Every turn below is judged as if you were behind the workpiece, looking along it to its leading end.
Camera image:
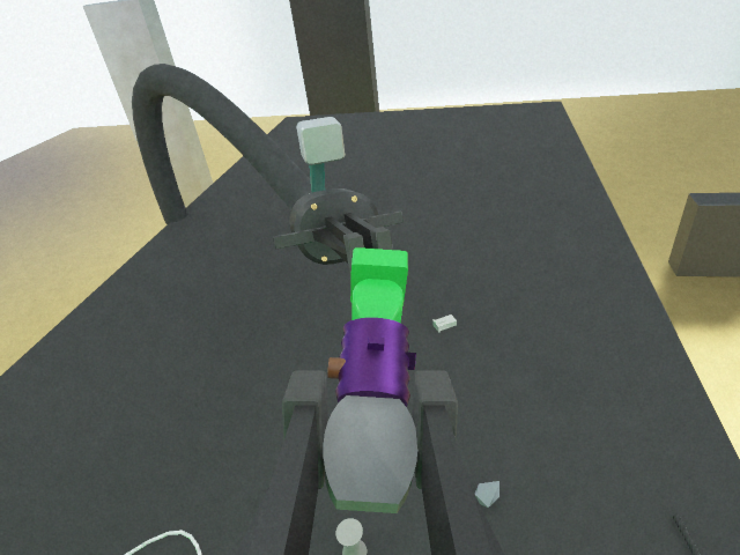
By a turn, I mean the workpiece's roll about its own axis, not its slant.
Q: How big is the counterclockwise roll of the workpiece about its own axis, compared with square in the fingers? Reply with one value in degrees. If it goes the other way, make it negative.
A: -3
